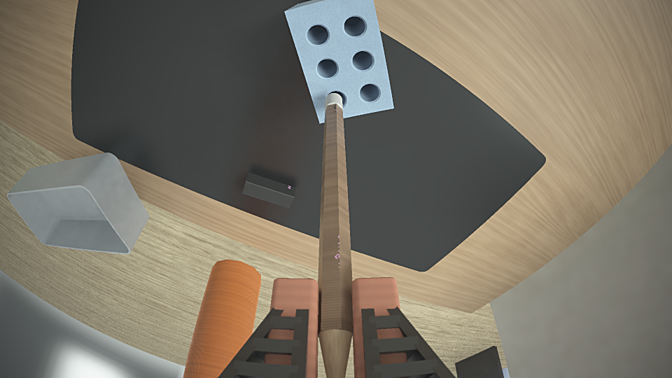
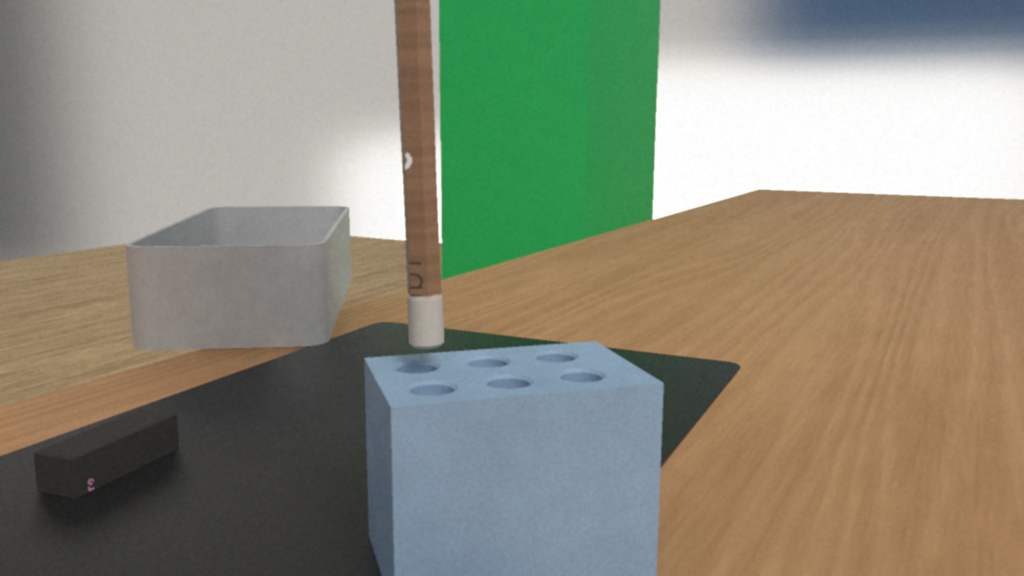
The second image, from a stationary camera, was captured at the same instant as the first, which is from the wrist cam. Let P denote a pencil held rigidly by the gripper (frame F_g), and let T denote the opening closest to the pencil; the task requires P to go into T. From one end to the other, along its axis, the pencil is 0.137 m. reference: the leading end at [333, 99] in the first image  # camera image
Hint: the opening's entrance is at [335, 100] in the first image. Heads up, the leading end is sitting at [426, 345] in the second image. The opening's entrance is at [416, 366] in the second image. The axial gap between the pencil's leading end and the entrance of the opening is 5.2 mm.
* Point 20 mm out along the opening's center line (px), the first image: [335, 116]
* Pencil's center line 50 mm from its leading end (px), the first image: [333, 153]
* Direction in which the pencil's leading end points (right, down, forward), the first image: [-0.01, -0.68, 0.74]
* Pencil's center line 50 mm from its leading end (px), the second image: [418, 147]
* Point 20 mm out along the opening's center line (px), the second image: [415, 289]
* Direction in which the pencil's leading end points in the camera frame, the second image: [0.02, 0.98, 0.20]
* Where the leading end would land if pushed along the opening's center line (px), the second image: [427, 365]
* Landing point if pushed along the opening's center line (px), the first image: [333, 96]
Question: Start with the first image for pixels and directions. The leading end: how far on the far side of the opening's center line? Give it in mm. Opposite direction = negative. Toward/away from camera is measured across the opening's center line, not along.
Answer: -2.6
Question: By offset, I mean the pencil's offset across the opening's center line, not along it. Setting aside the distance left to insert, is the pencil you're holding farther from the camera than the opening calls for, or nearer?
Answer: Nearer
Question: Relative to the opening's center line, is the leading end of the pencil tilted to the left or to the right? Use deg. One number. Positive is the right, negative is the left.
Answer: -1
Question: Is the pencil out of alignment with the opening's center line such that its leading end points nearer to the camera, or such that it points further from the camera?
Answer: Nearer
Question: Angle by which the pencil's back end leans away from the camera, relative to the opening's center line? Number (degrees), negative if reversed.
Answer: 2
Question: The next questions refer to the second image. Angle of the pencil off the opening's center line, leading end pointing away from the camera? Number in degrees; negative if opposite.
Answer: 1
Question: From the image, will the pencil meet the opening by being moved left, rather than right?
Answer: Yes
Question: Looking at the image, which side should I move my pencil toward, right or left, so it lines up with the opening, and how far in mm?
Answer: Left, 2.6 mm
